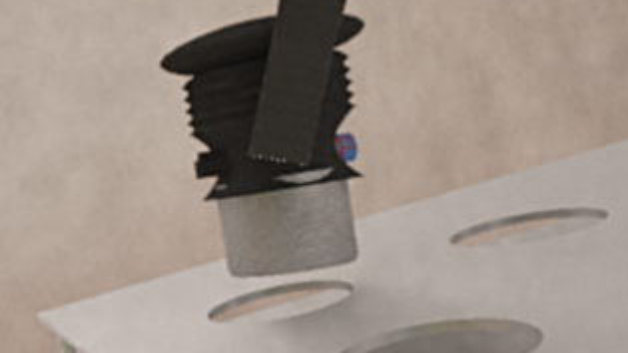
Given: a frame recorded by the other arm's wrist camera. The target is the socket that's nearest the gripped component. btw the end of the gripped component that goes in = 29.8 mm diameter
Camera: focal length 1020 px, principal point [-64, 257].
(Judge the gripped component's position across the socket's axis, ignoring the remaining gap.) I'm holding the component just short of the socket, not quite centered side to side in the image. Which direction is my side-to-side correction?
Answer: Leftward.
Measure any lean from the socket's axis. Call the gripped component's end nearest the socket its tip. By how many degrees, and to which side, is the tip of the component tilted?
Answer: 5° to the left
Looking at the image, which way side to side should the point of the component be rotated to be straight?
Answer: Right
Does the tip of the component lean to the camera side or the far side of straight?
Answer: It leans to the camera side, by 6°.
